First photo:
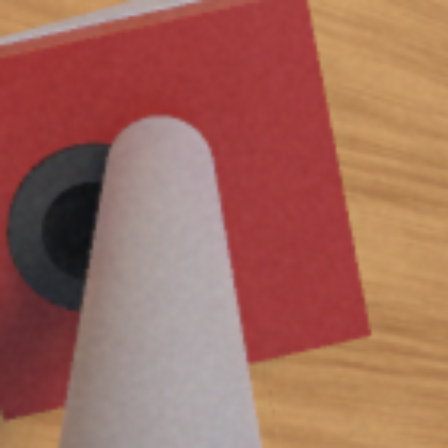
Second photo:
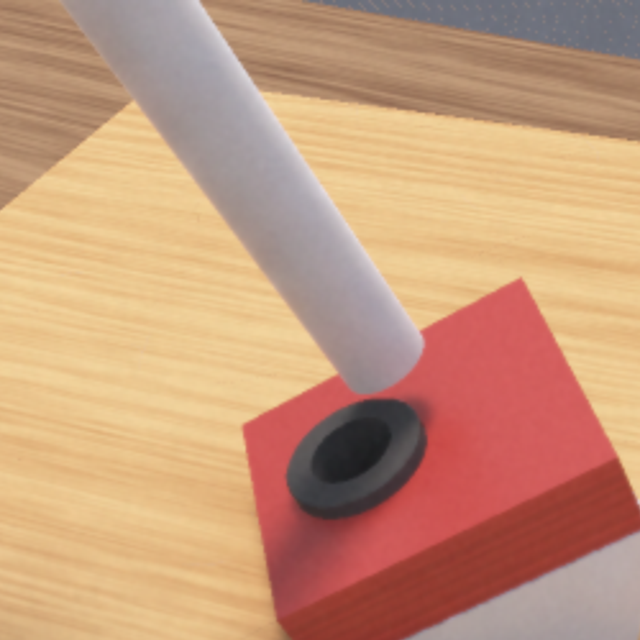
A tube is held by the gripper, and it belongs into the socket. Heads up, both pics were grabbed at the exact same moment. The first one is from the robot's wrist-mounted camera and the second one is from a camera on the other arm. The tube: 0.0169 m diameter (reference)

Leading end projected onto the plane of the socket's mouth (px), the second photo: (400, 389)
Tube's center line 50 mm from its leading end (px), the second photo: (239, 156)

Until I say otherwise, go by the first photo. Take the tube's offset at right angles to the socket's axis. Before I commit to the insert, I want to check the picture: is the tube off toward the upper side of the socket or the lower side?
It's off toward the upper side in the picture.
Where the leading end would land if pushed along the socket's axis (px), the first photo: (156, 157)
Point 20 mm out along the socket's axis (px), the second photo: (302, 374)
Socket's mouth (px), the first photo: (93, 231)
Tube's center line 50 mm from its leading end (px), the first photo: (160, 278)

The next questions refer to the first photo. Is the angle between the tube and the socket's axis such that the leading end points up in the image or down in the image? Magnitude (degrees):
Up, 2°

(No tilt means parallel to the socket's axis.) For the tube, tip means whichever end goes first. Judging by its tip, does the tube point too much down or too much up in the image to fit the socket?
up
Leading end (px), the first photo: (160, 168)
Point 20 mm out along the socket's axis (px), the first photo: (95, 269)
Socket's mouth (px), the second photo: (350, 449)
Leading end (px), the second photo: (384, 360)

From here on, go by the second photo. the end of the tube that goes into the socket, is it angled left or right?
right

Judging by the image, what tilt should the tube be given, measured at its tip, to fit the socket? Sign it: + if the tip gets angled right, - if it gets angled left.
-5°
